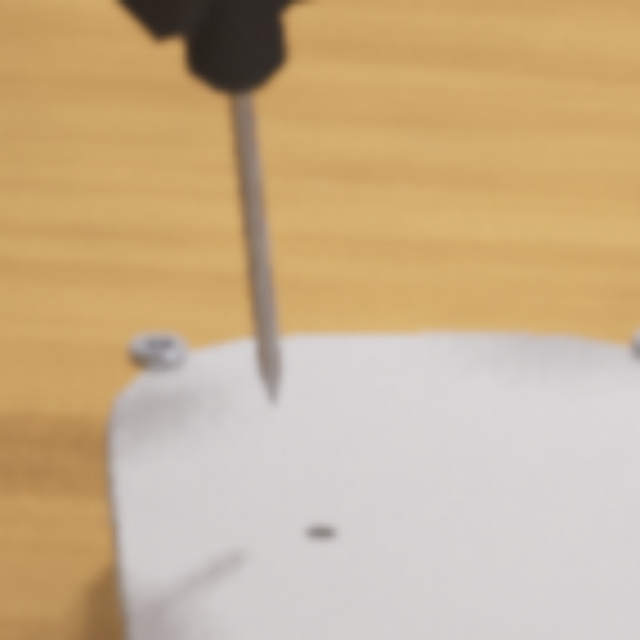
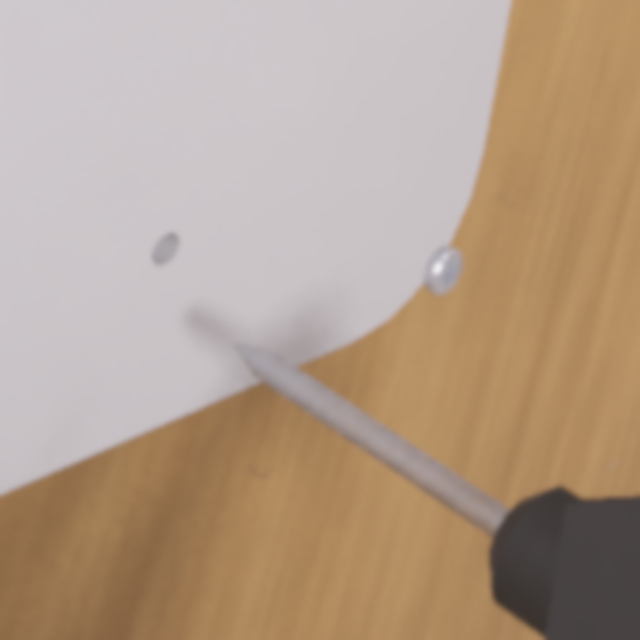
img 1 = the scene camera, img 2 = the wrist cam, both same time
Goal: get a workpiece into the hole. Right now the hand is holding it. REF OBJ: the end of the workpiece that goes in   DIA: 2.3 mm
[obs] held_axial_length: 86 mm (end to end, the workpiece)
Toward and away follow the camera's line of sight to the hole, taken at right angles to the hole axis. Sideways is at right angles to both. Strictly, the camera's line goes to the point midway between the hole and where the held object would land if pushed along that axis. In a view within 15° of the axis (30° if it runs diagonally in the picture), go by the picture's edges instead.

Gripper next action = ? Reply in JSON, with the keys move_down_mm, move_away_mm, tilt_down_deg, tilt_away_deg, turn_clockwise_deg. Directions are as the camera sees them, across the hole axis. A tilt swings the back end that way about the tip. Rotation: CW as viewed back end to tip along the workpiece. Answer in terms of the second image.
{"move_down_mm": -4.7, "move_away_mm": -0.4, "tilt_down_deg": -7, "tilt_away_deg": -1, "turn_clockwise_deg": 0}
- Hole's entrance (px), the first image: (320, 532)
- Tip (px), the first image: (274, 406)
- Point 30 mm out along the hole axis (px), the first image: (326, 224)
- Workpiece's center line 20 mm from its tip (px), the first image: (251, 197)
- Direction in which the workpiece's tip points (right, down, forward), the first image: [0.08, 0.91, 0.40]
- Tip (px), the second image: (234, 344)
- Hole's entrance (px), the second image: (165, 249)
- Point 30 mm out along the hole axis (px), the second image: (430, 366)
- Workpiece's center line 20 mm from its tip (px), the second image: (408, 461)
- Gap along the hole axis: 12 mm
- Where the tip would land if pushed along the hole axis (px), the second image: (139, 299)
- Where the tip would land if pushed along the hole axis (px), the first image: (272, 523)
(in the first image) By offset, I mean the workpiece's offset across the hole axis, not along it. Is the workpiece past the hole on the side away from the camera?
Yes
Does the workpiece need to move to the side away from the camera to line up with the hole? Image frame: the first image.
No
